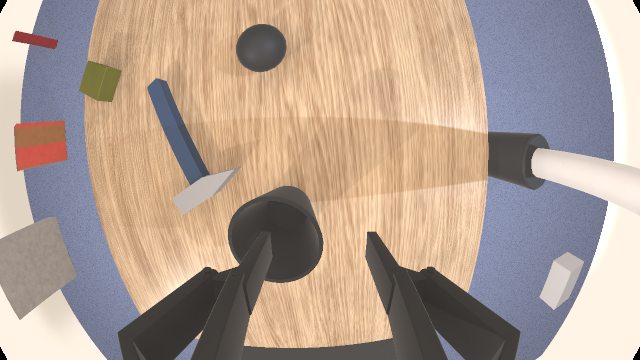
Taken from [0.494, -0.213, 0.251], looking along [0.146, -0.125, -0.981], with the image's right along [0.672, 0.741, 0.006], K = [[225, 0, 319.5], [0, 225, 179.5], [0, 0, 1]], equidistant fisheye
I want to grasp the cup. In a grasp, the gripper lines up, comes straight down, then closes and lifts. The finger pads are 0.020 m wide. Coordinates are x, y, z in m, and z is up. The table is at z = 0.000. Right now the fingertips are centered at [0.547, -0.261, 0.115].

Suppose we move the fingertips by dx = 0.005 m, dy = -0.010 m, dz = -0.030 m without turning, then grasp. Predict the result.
It's held firmly, and lifts cleanly.

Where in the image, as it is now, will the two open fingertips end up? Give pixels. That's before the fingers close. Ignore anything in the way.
[273, 239] and [352, 239]

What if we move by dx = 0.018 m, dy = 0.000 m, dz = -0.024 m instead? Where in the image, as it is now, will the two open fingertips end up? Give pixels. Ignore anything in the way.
[293, 246] and [373, 245]

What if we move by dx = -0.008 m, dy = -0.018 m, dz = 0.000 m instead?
[246, 251] and [339, 254]

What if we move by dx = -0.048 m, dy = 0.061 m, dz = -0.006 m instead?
[287, 129] and [388, 130]

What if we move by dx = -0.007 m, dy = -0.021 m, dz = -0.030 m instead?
[255, 236] and [333, 238]
